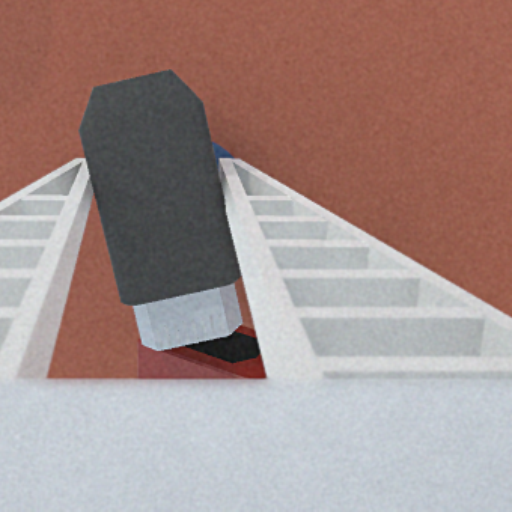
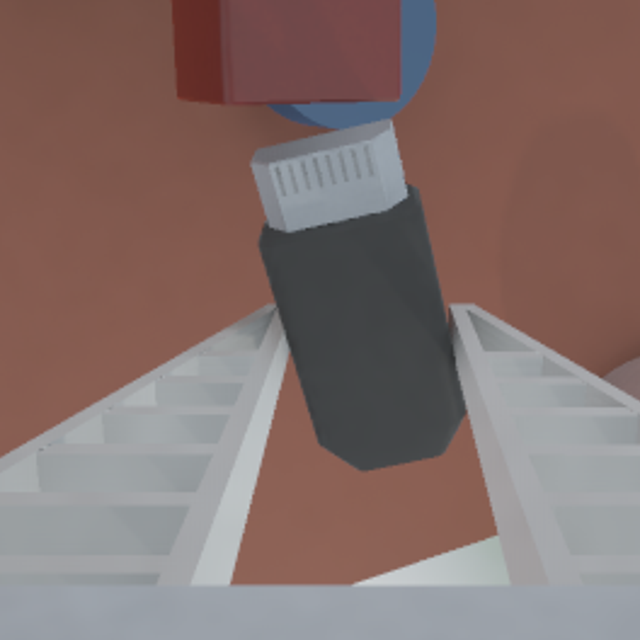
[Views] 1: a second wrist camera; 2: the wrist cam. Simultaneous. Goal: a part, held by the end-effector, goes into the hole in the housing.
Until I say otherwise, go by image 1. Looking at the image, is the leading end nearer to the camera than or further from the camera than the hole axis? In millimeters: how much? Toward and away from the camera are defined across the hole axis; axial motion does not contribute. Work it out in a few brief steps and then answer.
Image 1: leading end at [192, 333], hole at [214, 340]
Image 2: leading end at [321, 142], hole at [289, 100]
Let g be the gap along the axis, d the offset away from image 1's camera, and s the offset to the right in image 1
s ≈ -3.7 mm
In image 1 it looks 0.9 mm out along the axis: 0.86 g + 0.51 d + 0.01 s = 0.9
In image 2 it looks 4.7 mm out along the axis: 1.0 g - 0.05 d = 4.7
Solving: g = 4.4 mm, d = -5.6 mm
Answer: 5.6 mm nearer
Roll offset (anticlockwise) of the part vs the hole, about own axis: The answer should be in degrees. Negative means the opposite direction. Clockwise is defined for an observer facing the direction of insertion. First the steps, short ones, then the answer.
Across its leading end, its midline runs from [142, 343] to [242, 322]
Matched to the hole, that would run from [151, 331] to [237, 334]
So it's rolled about 33° anticlockwise
Answer: 33
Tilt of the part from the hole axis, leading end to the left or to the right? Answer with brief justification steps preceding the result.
Leading end at [192, 333]
30 mm back along its center line: [151, 159]
If it were straight, that would be at [195, 160]
The difference has a component of 45.2 px to the left
At about 6.31 px/mm, that's 45.2 / 6.31 = 7.2 mm
Its tail end leans asin(7.2 / 30) = 14° that way, so its leading end points to the right
Answer: Right
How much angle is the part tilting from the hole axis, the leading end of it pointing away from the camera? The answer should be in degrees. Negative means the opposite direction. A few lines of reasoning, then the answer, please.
If it were straight, the part would be seen about 60° from end-on
It's seen about 68° from end-on
Its tail end leans 68 - 60 = 8° further from the camera, so its leading end points nearer to the camera
Answer: -8
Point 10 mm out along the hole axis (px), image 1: [215, 288]
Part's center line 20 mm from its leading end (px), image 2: [360, 295]
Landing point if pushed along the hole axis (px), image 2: [320, 103]
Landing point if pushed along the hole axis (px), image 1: [192, 356]
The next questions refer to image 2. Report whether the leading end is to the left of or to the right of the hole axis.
Right
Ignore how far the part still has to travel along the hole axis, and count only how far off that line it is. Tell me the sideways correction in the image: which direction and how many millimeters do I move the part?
Left, 3.7 mm
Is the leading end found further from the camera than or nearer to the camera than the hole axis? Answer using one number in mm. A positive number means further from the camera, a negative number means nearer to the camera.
-5.6
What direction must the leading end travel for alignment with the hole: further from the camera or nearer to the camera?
Further
